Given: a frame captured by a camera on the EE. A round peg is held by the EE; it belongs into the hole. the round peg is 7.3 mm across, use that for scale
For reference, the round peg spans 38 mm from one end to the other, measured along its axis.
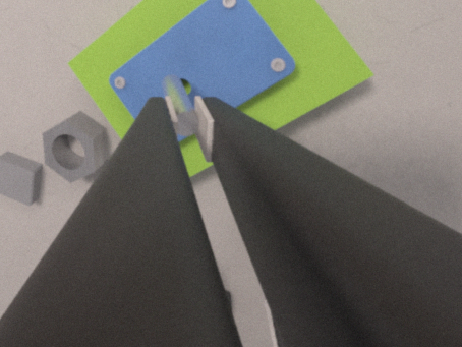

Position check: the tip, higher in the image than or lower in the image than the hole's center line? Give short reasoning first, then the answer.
Tip at (171, 83), hole at (182, 87)
Gap along the axis ≈ 16.6 mm
Pushed straight in, it lands at (182, 73)
Its miss has a component of 14.1 px toward the top of the picture
Scale that way ≈ 2.34 px/mm
Offset = 14.1 / 2.34 = 6.0 mm
Final answer: higher
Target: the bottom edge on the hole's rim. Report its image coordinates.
(181, 96)
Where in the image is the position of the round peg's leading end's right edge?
(181, 83)
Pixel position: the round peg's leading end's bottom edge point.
(171, 93)
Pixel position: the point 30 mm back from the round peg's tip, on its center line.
(182, 113)
